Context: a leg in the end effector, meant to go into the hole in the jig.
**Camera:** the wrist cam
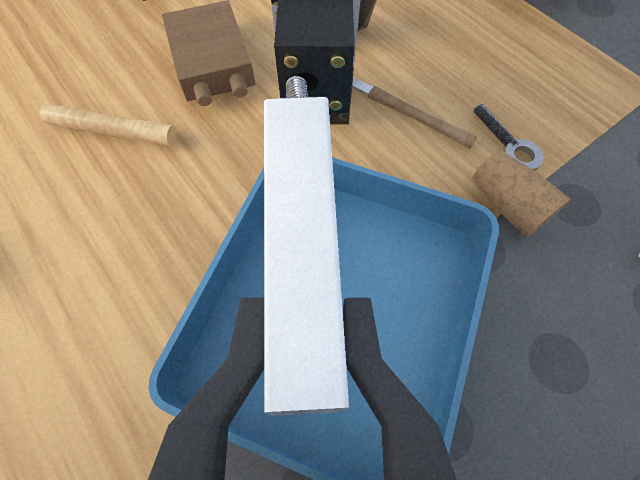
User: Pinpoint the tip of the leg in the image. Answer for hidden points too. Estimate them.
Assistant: (296, 84)
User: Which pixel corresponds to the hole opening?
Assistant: (305, 82)
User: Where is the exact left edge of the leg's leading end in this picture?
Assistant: (286, 83)
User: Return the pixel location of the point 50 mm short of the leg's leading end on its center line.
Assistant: (300, 198)
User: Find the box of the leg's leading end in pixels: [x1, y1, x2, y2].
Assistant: [286, 75, 306, 91]
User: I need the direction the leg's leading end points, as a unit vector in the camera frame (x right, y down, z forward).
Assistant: [-0.05, -0.90, 0.43]
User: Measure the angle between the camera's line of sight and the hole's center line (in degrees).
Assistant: 43°
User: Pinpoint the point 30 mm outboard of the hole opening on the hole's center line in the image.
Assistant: (303, 146)
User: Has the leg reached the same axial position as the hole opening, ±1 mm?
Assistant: yes
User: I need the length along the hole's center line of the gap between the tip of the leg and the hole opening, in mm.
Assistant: 0.9 mm
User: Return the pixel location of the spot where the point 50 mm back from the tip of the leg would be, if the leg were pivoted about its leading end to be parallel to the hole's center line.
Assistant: (290, 198)
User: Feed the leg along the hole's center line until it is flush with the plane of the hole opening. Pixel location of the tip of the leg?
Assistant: (296, 82)
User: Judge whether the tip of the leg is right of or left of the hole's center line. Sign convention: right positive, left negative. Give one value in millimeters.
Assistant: -3.6
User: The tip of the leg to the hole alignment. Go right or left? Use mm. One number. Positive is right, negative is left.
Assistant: 3.6
